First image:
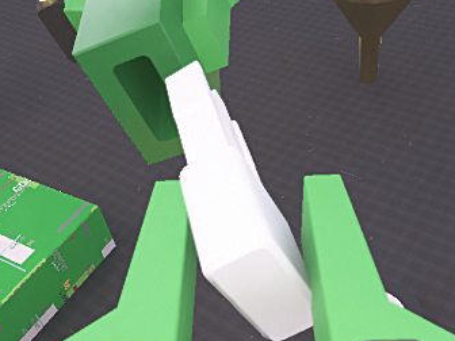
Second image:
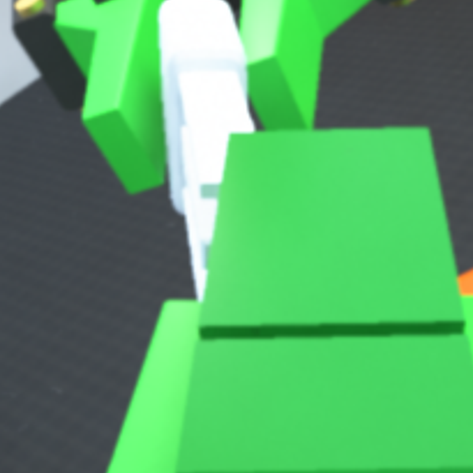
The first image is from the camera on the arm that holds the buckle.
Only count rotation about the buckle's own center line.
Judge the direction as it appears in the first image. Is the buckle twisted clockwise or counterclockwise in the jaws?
Counterclockwise

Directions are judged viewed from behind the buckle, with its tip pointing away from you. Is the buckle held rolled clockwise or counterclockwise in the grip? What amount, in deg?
24.1° counterclockwise
